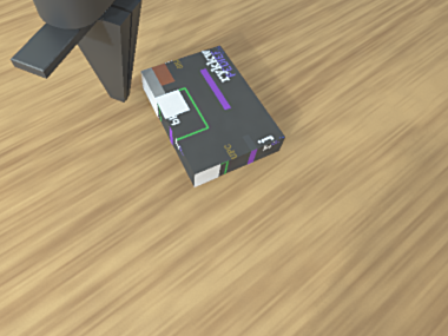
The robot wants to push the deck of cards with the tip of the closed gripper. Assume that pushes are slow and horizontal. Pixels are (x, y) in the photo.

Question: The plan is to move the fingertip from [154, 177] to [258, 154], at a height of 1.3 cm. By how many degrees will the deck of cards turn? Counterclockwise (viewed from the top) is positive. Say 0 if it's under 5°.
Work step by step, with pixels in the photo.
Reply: In the photo, it goes mostly right.
The center of mass is at [208, 110].
The push's line passes below the center of mass.
Pushing right, below the center of mass, turns it counterclockwise.
Answer: 39
